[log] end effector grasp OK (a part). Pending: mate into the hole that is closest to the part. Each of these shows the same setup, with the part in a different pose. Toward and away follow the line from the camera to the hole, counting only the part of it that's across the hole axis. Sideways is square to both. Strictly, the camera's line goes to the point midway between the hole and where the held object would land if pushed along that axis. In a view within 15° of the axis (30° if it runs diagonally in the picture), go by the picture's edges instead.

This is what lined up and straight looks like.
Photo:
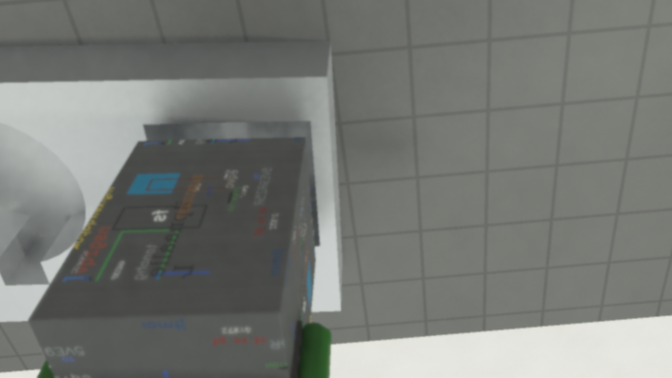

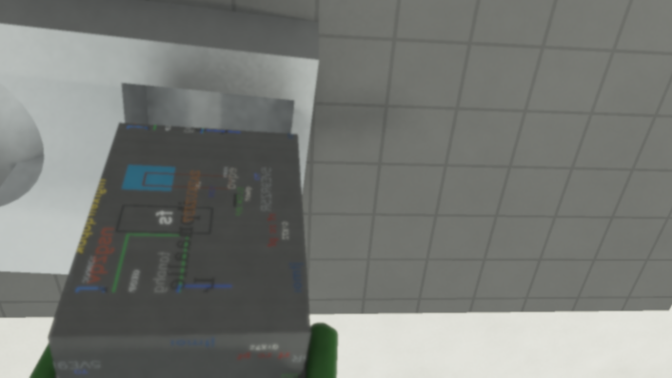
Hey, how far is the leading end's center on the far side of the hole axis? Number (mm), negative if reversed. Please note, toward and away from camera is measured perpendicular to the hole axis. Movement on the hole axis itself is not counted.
1.3
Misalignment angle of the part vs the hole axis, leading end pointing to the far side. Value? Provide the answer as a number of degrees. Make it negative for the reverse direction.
-2.5
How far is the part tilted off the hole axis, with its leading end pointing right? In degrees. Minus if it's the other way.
-4.8
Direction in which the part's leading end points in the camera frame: [-0.15, -0.62, 0.77]
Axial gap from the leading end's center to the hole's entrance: 13.0 mm

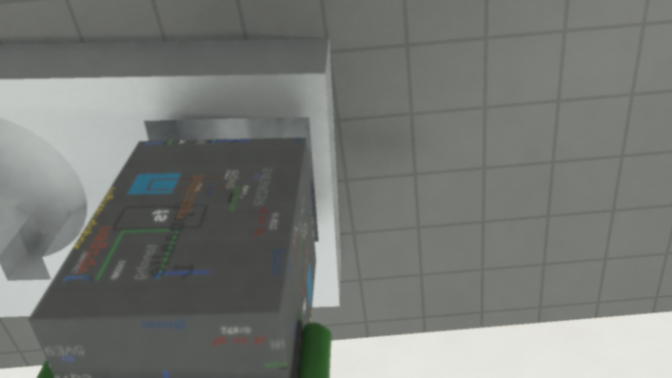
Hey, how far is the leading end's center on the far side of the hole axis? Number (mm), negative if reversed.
-0.3
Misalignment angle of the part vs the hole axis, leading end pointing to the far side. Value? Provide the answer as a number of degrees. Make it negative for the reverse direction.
-0.1
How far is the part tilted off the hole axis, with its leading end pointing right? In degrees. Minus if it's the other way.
0.2
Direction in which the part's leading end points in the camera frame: [-0.04, -0.52, 0.85]
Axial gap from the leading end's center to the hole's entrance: 9.7 mm

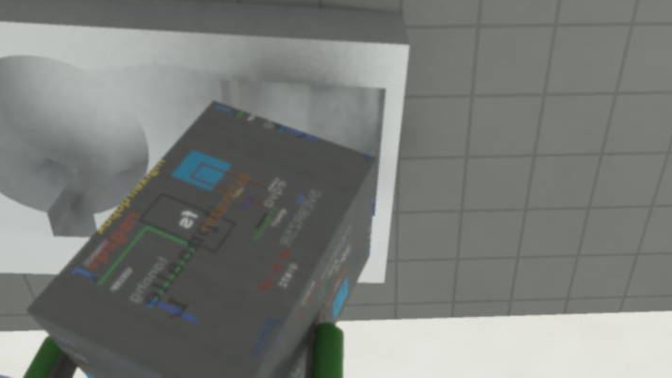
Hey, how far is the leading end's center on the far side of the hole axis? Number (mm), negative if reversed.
-2.7
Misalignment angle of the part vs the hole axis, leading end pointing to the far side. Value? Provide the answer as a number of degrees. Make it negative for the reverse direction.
-20.2
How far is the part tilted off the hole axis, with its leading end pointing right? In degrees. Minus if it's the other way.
21.1
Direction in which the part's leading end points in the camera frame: [0.38, -0.67, 0.63]
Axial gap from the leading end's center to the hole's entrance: 19.9 mm

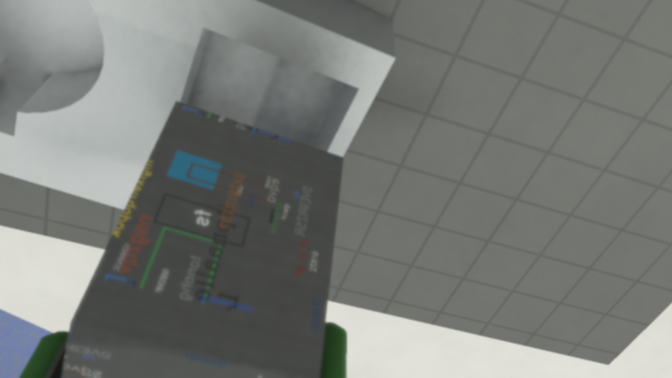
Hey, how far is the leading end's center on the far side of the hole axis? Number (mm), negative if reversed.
7.7
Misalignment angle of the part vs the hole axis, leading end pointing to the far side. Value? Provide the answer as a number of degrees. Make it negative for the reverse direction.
-6.4
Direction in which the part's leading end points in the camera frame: [0.02, -0.66, 0.75]
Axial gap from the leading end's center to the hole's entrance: 21.7 mm
